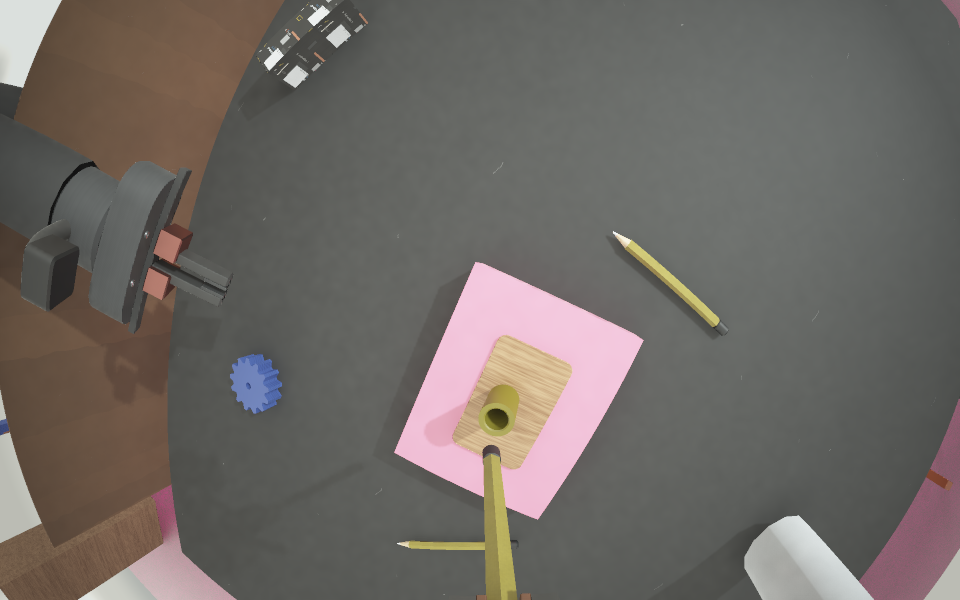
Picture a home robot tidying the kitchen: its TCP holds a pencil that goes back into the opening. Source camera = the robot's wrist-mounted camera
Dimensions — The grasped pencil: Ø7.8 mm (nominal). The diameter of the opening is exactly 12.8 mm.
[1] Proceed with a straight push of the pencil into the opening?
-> Not yet. Swing the pencil's tail end 8° left and 7° farther from the camera, pivoting on its leading end. Move the pencil 2 mm left. Then guide it straight in.
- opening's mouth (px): (496, 420)
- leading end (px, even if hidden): (491, 451)
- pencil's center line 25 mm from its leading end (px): (493, 477)
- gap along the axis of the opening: 39 mm
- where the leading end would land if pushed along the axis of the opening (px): (501, 419)
